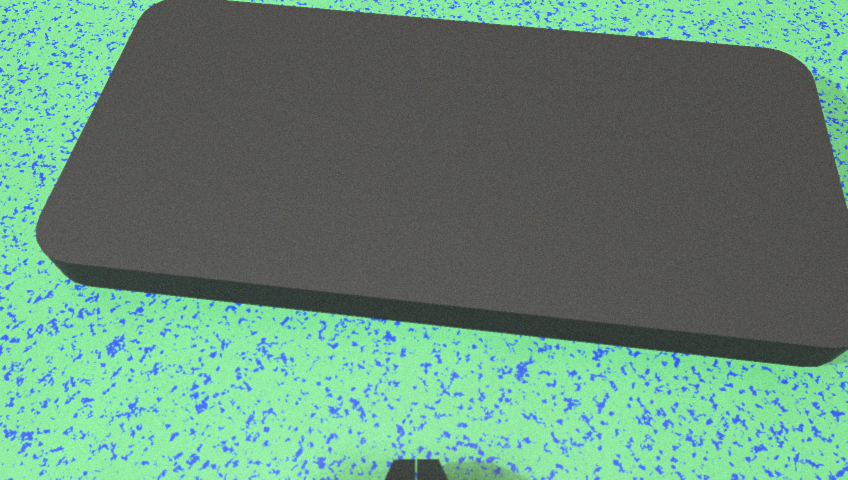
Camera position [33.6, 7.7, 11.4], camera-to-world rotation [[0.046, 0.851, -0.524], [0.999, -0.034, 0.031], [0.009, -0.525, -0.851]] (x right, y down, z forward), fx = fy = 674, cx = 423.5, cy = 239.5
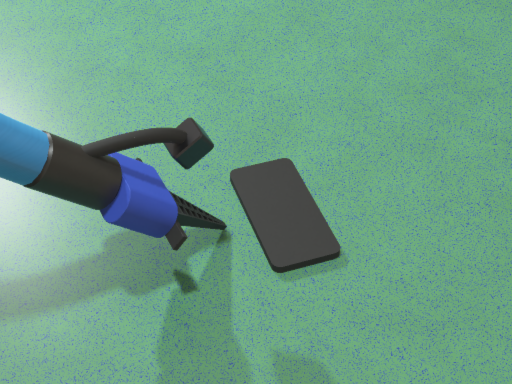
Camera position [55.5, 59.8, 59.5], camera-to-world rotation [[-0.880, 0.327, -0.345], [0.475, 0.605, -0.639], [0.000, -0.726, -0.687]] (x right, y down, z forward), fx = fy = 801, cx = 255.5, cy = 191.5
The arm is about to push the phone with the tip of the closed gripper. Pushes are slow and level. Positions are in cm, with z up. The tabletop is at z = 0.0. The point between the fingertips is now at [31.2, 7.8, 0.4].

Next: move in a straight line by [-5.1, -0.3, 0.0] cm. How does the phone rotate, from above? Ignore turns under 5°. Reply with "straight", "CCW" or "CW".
CW
